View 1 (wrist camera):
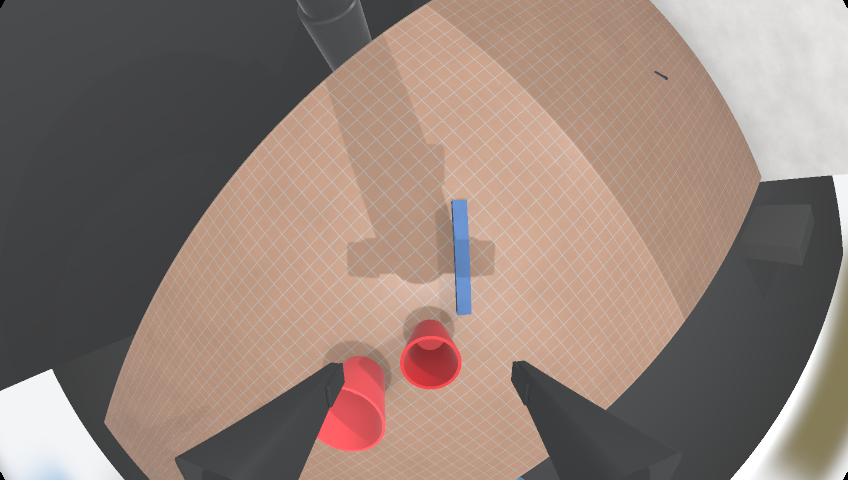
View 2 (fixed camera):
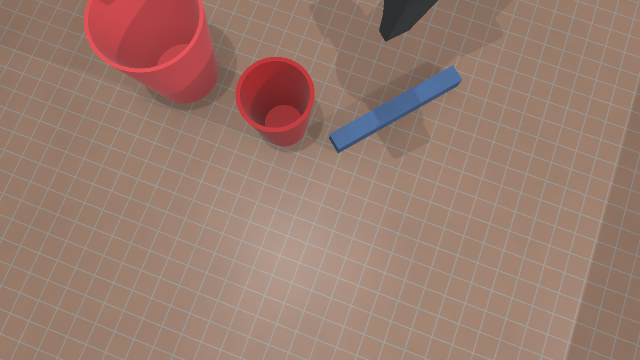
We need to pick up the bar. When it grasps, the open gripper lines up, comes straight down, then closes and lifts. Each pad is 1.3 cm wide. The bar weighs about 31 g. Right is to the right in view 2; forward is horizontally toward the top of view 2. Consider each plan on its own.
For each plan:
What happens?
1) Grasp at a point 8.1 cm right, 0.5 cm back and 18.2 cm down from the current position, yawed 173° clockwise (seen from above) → The fingers miss it, and close on air.
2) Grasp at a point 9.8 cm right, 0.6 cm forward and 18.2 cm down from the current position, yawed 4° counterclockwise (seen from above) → The fingers miss it, and close on air.
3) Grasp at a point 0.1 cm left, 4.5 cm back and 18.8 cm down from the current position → A finger hits the cup on the way in.
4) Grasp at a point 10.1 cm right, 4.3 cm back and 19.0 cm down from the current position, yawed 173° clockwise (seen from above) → A finger hits the bar on the way in.
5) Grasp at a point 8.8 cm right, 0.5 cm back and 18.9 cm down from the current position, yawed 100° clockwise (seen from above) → A finger hits the bar on the way in.
